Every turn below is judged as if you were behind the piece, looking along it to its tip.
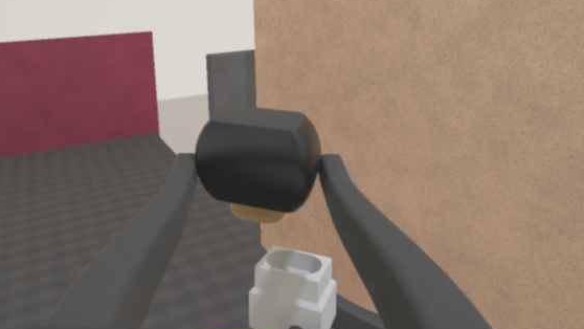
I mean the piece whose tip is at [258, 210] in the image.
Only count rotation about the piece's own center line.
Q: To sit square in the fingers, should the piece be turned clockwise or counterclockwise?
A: counterclockwise
